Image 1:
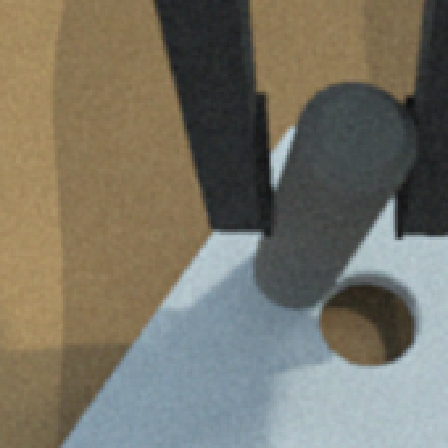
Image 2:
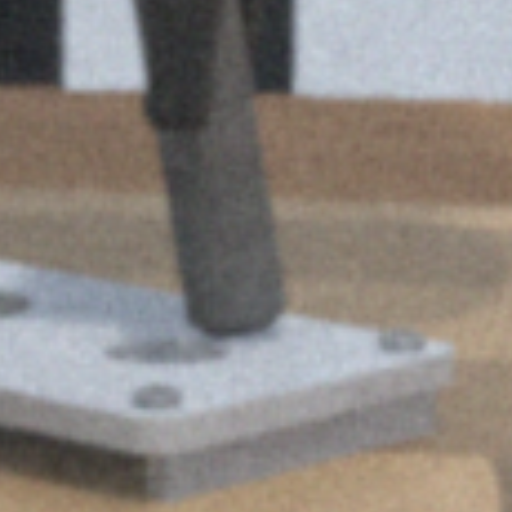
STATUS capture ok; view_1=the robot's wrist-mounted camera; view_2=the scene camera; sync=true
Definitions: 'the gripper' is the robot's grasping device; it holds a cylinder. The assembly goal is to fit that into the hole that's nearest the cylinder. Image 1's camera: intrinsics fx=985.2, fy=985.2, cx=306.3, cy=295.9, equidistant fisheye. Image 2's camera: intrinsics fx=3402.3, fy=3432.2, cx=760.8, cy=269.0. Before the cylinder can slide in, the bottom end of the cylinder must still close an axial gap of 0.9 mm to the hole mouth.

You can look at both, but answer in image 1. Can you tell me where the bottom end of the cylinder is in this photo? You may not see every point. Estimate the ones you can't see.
[293, 271]

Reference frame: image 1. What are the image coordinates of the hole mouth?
[369, 318]

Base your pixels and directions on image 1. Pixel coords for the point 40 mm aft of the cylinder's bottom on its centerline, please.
[346, 159]

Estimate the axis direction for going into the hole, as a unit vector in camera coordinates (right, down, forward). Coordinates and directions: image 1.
[-0.04, 0.40, 0.91]

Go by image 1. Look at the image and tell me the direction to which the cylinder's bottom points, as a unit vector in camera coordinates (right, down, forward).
[-0.14, 0.25, 0.96]

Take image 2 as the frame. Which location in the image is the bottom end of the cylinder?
[240, 327]

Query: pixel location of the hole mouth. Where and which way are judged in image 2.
[165, 350]

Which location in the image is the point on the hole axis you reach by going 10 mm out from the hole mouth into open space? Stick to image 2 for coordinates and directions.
[166, 262]

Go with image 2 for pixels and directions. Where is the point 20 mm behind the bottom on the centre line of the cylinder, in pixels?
[211, 158]

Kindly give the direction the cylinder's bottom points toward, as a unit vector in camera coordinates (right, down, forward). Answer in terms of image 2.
[0.12, 0.95, 0.27]

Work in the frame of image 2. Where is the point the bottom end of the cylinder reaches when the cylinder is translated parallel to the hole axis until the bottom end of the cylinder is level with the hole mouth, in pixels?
[240, 335]

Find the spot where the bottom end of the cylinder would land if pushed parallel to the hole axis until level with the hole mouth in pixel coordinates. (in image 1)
[293, 274]

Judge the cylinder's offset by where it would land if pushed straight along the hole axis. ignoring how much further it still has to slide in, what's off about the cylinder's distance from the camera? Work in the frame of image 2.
it's too far

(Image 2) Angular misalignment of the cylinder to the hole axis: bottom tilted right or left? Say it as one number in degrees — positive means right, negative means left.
10

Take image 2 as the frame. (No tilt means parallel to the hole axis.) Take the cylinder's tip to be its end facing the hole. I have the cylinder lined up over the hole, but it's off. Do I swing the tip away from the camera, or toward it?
Toward the camera.

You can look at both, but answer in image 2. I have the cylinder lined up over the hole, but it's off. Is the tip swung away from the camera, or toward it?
Away from the camera.
